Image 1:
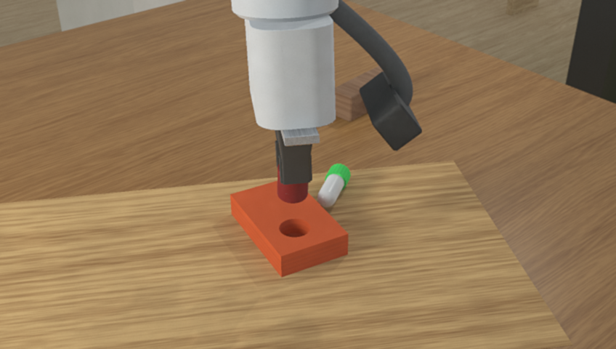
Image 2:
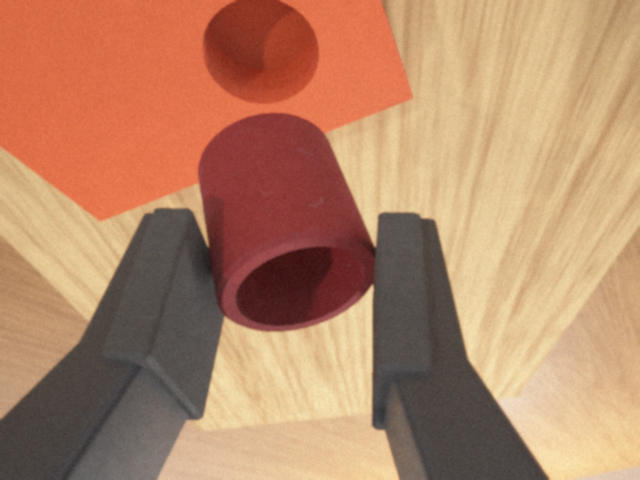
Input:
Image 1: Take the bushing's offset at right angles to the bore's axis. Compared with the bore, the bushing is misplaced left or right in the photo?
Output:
Left
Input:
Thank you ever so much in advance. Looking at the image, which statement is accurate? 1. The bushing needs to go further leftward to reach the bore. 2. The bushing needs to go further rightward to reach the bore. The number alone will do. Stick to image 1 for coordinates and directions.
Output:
2
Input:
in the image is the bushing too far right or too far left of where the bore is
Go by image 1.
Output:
too far left
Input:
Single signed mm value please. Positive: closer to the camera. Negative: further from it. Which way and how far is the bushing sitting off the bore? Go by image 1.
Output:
1
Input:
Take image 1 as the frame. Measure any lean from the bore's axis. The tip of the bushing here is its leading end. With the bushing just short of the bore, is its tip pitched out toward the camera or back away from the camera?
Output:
Back away from the camera
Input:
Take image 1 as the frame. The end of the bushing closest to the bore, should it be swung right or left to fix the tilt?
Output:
It should be swung right.
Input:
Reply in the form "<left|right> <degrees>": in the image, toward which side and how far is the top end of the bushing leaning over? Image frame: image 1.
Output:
right 2
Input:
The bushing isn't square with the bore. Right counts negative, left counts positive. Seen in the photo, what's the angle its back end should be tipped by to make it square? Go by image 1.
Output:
2°
